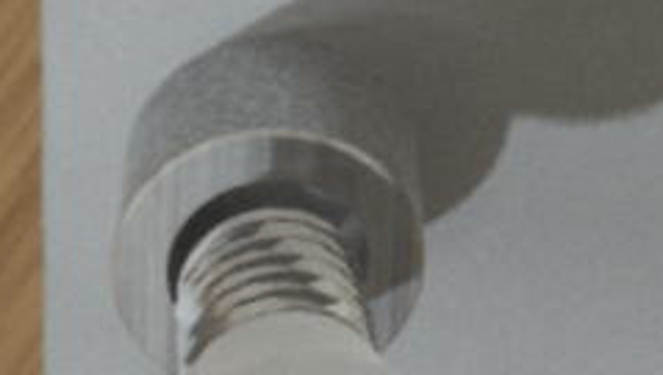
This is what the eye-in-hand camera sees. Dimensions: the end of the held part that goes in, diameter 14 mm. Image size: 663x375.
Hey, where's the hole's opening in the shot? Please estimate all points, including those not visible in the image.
[269, 269]
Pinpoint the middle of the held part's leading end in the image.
[269, 285]
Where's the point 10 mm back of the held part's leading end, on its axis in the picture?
[279, 365]
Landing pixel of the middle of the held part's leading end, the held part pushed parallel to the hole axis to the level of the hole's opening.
[270, 263]
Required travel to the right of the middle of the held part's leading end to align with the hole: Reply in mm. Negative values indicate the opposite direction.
0.0
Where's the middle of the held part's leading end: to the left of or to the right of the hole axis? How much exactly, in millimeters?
0.0 mm
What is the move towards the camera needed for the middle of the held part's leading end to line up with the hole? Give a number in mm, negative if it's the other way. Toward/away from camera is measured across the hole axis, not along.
-0.5
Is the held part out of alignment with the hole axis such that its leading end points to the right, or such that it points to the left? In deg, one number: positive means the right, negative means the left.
-5
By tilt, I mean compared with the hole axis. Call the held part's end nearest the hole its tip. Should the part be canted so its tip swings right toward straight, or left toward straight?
Right
